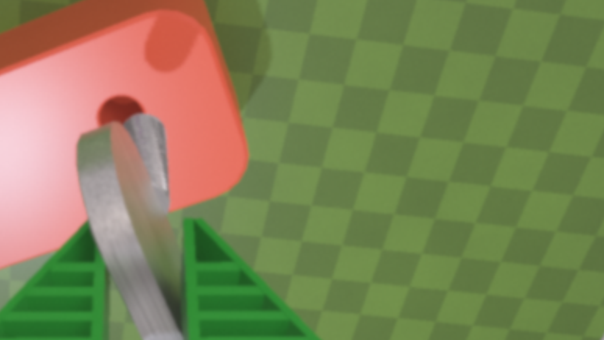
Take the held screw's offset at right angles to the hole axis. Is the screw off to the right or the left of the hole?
It's off to the right.
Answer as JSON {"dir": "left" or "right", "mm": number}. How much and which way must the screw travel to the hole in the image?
{"dir": "left", "mm": 4.9}
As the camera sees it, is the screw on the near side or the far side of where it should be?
the near side
